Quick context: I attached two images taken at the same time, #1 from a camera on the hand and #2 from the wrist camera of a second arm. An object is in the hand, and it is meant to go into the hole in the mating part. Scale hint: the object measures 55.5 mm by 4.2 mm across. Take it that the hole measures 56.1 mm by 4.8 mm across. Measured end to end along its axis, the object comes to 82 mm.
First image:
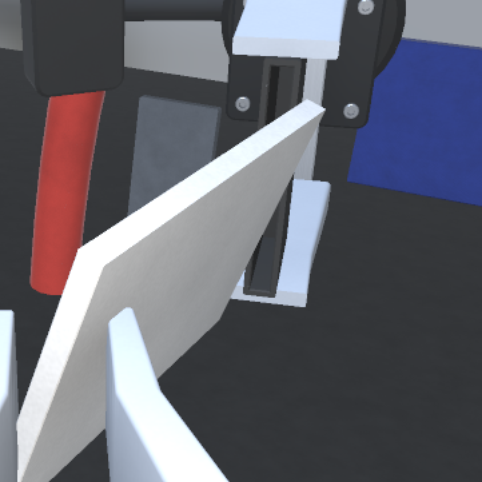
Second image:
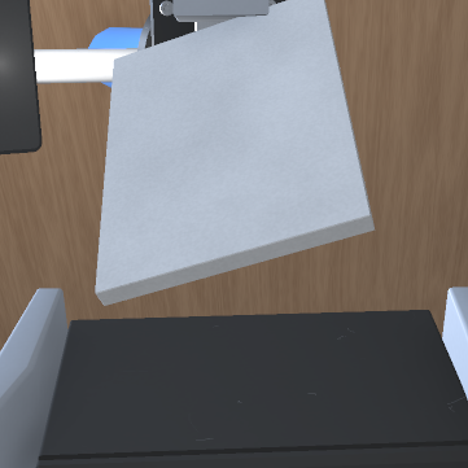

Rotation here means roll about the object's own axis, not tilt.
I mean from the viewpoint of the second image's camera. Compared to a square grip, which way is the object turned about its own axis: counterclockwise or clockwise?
counterclockwise

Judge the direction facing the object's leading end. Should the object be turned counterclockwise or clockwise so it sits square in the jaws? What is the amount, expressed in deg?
clockwise, 19.9 degrees

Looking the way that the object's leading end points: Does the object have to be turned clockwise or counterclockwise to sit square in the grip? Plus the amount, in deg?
counterclockwise, 19.9 degrees
